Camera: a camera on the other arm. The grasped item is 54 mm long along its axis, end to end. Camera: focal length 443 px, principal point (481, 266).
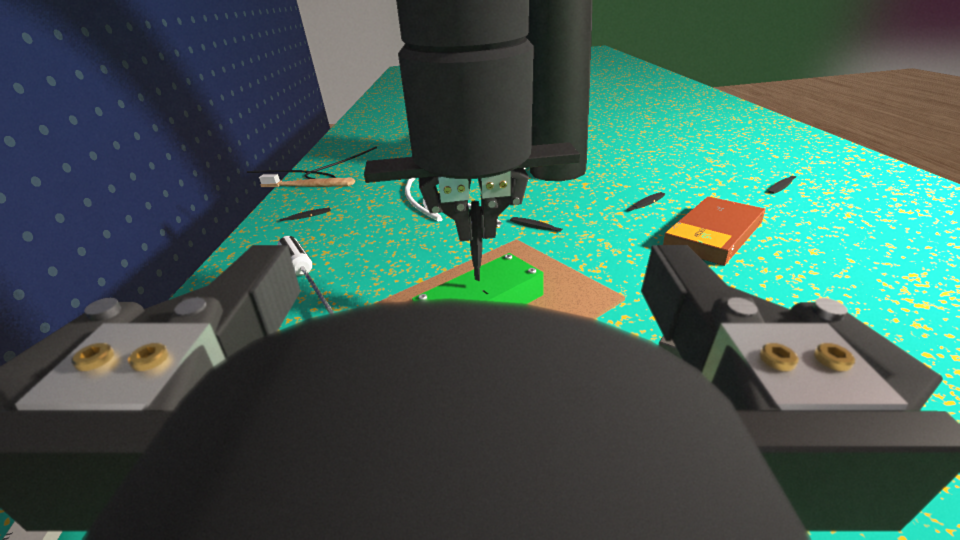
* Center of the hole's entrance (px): (485, 292)
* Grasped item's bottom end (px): (477, 280)
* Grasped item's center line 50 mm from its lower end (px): (475, 206)
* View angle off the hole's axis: 55 degrees
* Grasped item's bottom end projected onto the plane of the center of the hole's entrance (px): (477, 286)
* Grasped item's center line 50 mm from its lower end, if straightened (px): (469, 213)
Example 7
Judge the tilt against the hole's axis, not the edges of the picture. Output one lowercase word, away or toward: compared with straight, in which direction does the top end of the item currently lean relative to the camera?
away
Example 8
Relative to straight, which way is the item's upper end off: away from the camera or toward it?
Its upper end is off away from the camera.
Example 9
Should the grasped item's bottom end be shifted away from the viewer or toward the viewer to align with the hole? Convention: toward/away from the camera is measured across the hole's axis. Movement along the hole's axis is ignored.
Toward
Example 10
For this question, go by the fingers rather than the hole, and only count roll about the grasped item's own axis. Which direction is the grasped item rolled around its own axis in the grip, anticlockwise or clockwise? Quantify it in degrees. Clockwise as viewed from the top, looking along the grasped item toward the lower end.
Hard to tell from this view: somewhere between 7 degrees clockwise and 45 degrees anticlockwise. I'd look again from closer, or from another side.
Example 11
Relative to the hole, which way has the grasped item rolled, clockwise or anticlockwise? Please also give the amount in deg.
Hard to tell from this view: somewhere between 5 degrees clockwise and 47 degrees anticlockwise. A closer look or another angle would help.
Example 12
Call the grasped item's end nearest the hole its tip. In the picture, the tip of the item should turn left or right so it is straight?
right
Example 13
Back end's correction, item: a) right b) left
b
